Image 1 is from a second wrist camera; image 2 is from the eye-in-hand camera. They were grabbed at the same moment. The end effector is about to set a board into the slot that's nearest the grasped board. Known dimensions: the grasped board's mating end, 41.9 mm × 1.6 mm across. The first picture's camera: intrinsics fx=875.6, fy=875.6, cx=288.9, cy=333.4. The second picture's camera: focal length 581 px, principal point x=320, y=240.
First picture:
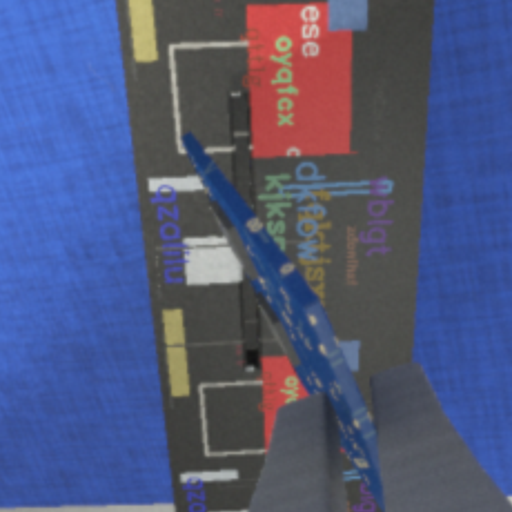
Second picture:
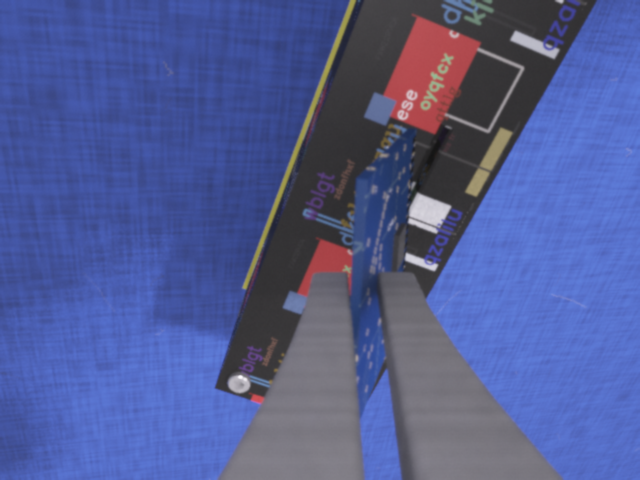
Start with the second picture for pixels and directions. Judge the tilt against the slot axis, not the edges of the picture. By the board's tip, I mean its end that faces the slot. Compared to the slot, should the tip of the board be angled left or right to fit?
Left.
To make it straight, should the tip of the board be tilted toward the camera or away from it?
The tip should be tilted 10.3° toward the camera.
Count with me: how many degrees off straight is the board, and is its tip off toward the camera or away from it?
10.3 degrees, away from the camera.
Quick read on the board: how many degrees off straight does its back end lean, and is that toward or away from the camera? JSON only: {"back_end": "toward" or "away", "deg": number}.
{"back_end": "toward", "deg": 10.3}
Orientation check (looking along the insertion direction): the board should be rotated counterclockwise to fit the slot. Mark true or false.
False
